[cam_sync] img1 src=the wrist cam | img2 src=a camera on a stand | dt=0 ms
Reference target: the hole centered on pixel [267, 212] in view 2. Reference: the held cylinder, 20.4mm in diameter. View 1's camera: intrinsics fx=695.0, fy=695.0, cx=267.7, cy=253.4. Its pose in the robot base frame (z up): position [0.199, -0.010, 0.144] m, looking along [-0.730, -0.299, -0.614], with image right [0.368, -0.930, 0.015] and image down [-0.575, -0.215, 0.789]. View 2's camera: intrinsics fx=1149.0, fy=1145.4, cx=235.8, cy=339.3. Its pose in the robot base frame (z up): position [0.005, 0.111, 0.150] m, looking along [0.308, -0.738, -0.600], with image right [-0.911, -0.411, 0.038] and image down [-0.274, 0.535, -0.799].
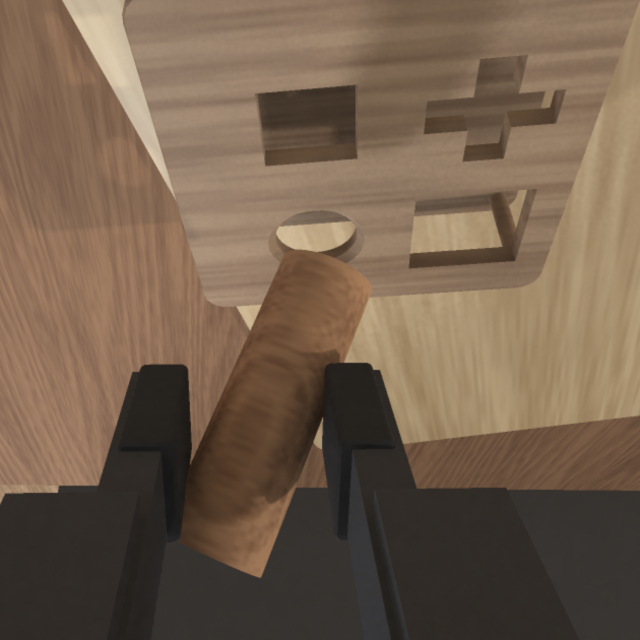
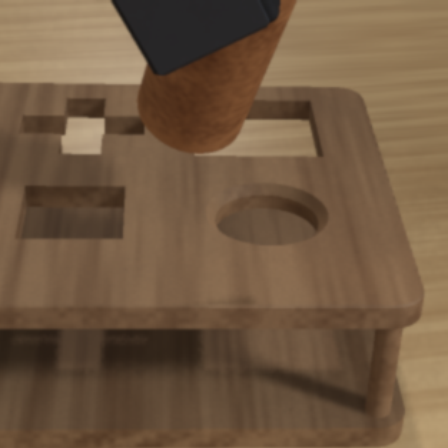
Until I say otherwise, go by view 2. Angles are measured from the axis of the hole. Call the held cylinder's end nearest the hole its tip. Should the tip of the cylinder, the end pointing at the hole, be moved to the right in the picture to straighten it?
Yes
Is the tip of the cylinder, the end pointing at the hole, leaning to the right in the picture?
No
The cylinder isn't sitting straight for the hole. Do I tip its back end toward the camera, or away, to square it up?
Away
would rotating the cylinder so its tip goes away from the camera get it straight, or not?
no
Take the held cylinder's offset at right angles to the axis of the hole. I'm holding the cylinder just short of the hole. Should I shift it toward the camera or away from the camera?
I should shift it toward the camera.
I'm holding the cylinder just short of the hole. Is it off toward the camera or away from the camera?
It's off away from the camera.
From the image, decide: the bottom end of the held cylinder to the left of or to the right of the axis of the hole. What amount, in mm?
left, 15.6 mm
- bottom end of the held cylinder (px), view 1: (326, 274)
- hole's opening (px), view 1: (316, 242)
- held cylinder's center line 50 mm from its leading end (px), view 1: (232, 500)
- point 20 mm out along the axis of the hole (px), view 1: (321, 308)
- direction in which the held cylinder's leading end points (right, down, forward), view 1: [0.39, -0.85, 0.35]
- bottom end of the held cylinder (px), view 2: (190, 109)
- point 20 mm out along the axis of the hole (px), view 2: (273, 120)
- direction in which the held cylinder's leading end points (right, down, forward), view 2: [-0.26, 0.45, 0.85]
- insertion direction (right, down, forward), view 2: [-0.04, 0.80, 0.60]
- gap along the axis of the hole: 21.4 mm
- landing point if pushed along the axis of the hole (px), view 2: (188, 208)
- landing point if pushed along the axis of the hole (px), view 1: (320, 200)
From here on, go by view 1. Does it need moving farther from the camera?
Yes.
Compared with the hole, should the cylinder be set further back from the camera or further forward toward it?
Further back
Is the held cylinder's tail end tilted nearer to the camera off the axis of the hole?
no
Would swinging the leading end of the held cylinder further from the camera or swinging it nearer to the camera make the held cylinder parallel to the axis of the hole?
further
